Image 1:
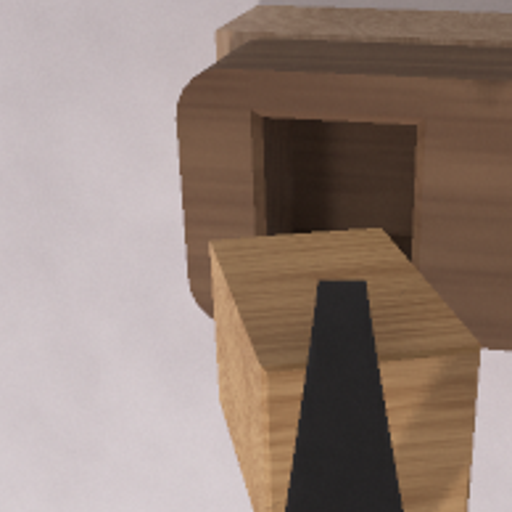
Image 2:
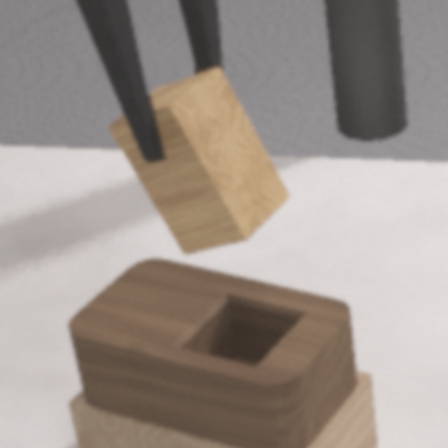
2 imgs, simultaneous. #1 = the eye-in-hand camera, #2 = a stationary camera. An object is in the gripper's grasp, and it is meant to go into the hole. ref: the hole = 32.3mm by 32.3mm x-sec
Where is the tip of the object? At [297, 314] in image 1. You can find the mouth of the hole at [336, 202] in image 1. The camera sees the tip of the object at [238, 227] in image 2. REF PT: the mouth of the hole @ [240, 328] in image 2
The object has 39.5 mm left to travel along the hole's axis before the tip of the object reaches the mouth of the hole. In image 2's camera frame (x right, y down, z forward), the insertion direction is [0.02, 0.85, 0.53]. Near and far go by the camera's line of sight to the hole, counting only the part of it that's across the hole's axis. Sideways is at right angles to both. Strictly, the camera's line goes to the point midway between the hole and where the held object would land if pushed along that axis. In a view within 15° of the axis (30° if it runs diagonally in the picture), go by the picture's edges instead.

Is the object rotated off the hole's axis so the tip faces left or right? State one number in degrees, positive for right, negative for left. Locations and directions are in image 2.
20.4
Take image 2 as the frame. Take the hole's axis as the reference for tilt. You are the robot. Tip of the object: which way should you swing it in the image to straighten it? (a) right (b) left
b
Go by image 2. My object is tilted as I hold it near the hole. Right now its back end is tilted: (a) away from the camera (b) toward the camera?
a
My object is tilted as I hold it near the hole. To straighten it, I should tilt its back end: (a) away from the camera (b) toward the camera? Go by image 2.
b
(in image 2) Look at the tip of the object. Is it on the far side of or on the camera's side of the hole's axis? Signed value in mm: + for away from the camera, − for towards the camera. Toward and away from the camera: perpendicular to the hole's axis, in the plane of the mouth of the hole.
7.4
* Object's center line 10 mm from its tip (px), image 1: [308, 336]
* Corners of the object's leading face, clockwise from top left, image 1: [213, 242], [375, 230], [372, 379], [222, 394]
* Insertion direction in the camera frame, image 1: [0.21, -0.53, 0.82]
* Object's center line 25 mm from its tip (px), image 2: [205, 168]
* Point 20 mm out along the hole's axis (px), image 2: [234, 284]
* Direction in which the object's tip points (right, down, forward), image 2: [0.41, 0.84, 0.36]
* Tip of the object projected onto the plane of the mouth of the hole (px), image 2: [251, 315]
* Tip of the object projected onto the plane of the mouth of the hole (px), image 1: [339, 242]
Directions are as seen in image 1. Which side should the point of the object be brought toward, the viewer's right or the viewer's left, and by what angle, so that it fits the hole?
The viewer's right, 20.5°
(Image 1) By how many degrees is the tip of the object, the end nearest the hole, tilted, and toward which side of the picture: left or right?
20.5° to the left
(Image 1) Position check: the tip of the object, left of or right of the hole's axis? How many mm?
5.0 mm right
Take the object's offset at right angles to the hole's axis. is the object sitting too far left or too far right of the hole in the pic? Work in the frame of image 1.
too far right
